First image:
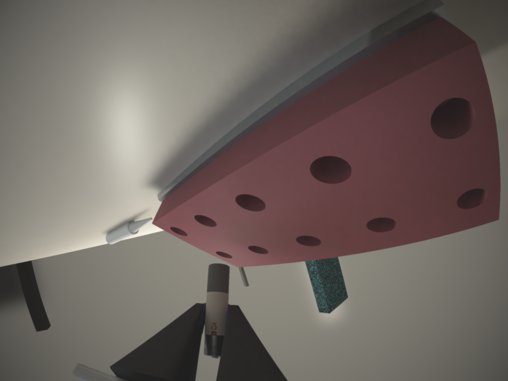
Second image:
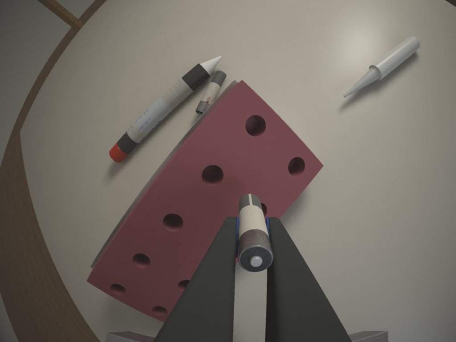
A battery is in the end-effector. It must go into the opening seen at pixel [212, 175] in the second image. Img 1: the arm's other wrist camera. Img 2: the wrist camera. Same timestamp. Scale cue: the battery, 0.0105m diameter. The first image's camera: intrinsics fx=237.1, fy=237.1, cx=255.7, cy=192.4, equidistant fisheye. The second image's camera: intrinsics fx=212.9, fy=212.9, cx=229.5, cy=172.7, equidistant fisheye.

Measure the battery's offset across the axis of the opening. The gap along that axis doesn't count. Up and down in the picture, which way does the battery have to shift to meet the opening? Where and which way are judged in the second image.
Up
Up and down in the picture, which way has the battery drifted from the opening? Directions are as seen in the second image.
Down
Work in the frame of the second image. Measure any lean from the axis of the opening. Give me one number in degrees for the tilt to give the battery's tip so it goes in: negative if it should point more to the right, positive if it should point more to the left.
+14°
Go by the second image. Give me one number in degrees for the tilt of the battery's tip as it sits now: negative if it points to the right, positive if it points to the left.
-14°
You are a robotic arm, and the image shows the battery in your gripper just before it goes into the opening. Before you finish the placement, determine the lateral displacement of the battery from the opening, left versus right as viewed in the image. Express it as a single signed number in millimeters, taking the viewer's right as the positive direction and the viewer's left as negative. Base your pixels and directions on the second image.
+16 mm
